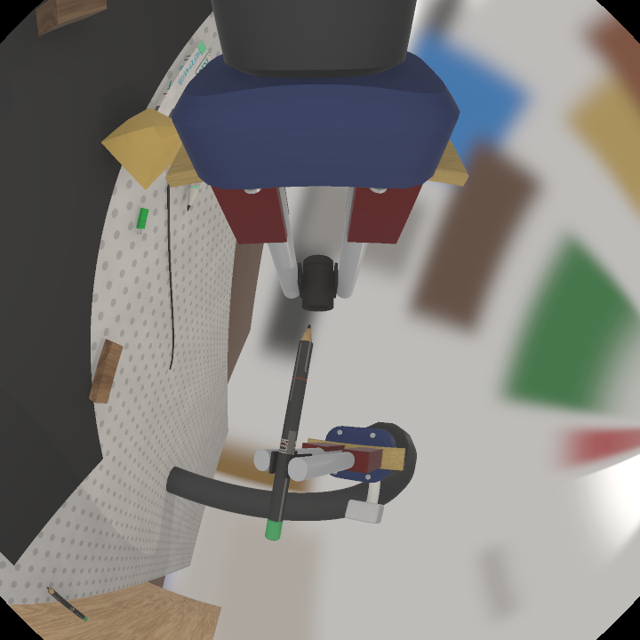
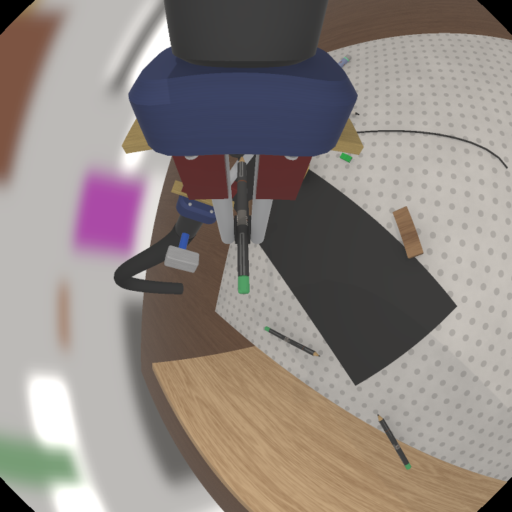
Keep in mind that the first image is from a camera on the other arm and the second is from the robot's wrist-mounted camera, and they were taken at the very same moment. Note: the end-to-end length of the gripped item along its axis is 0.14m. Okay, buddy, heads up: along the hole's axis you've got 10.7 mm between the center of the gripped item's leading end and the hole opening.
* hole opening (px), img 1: (317, 308)
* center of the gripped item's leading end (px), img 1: (309, 324)
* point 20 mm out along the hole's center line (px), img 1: (317, 338)
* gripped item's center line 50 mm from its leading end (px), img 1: (295, 400)
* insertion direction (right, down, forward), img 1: [0.01, -0.98, 0.19]
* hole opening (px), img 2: (236, 150)
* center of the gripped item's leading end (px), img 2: (241, 155)
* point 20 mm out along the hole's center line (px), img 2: (236, 159)
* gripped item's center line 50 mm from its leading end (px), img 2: (242, 194)
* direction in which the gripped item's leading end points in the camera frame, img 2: [-0.04, -0.96, 0.27]
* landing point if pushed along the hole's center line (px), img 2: (242, 150)
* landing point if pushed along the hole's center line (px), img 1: (309, 308)

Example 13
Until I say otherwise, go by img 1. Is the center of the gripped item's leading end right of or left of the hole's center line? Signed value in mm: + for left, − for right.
5.2

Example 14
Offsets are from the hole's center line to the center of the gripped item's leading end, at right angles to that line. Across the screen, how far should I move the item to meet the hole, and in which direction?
5.2 mm to the right

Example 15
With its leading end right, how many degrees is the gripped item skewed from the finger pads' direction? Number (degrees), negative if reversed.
1

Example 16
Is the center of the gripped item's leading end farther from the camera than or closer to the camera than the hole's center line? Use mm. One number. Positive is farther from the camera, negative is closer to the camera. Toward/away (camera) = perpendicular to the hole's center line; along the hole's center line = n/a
2.4

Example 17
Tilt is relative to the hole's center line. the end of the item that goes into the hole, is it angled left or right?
right

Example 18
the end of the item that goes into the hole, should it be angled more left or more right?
left

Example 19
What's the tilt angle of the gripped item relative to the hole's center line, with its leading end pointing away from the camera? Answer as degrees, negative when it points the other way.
13

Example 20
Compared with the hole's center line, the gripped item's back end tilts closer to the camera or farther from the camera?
closer
